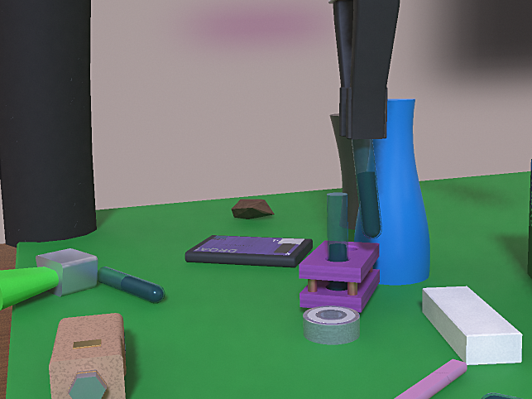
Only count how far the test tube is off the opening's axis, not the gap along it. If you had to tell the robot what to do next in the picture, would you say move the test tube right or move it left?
I'd say move it left.
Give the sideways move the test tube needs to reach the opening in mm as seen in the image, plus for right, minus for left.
-14 mm
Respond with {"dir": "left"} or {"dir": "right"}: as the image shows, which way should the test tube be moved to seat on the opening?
{"dir": "left"}
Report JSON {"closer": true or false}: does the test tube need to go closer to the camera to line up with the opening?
{"closer": false}
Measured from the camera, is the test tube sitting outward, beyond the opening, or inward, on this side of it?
Inward
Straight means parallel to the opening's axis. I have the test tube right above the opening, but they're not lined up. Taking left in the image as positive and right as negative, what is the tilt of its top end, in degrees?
6°
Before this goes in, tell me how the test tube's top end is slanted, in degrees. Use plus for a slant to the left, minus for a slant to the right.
+6°
